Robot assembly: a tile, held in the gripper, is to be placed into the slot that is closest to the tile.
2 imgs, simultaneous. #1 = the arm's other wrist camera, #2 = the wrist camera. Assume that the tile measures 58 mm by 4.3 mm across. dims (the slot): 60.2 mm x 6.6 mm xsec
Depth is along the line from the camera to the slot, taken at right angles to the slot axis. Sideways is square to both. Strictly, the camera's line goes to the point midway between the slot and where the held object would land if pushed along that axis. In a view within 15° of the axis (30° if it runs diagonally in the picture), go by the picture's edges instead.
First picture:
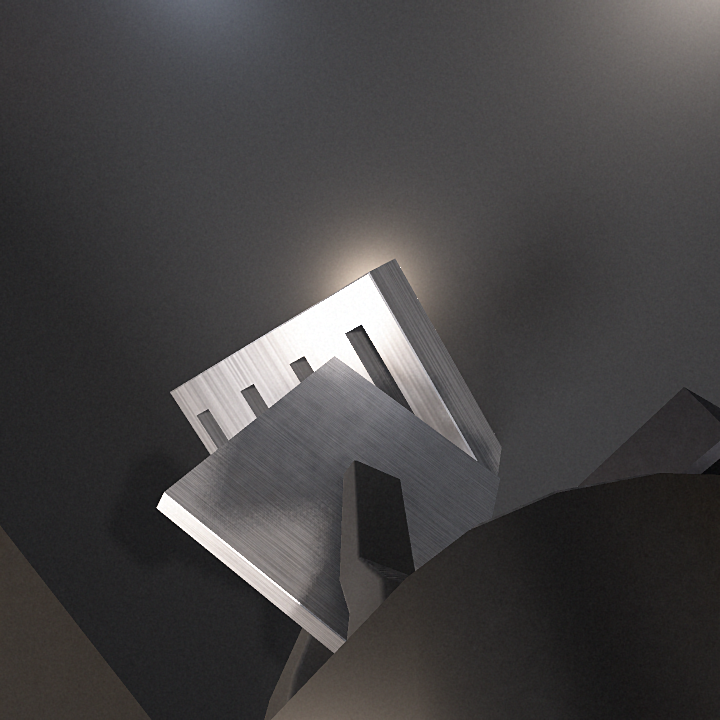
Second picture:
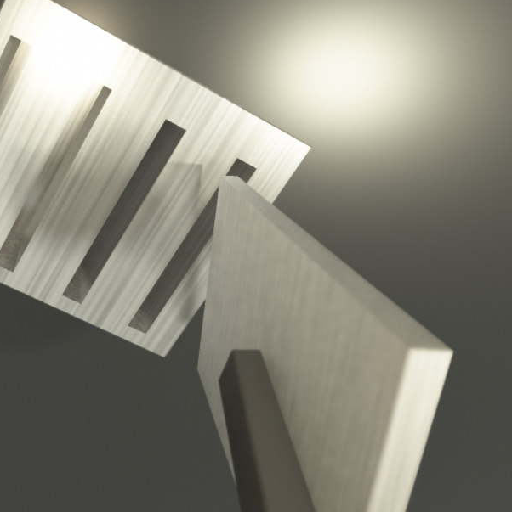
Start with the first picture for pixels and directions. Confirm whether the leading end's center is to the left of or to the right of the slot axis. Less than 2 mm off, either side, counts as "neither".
Right
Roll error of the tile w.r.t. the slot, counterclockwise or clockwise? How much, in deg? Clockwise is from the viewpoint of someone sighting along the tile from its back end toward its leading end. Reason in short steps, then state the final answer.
Across its leading end, its midline runs from (331, 360) to (495, 482)
Matched to the slot, that would run from (360, 333) to (460, 503)
So it's rolled about 26° counterclockwise
Final answer: 26 degrees counterclockwise
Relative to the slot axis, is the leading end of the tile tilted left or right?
Right
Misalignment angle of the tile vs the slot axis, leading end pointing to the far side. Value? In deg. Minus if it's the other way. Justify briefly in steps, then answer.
If it were straight, the tile would be seen about 28° from end-on
It's seen about 31° from end-on
Its back end leans 31 - 28 = 3° to the far side, so its leading end points to the near side
Final answer: -3
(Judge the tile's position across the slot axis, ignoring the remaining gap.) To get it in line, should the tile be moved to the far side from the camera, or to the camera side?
To the far side from the camera, 4.8 mm.
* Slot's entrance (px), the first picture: (402, 412)
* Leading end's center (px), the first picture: (411, 420)
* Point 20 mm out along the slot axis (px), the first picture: (384, 442)
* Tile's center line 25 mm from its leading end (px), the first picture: (384, 465)
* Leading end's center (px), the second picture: (215, 278)
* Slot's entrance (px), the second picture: (188, 251)
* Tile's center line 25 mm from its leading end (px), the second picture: (245, 332)
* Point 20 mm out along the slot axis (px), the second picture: (208, 286)
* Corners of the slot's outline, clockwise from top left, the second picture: (237, 157), (256, 168), (145, 333), (127, 325)
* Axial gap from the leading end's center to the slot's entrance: 10.3 mm
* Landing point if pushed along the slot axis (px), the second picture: (205, 261)
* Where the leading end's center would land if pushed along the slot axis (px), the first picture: (419, 406)
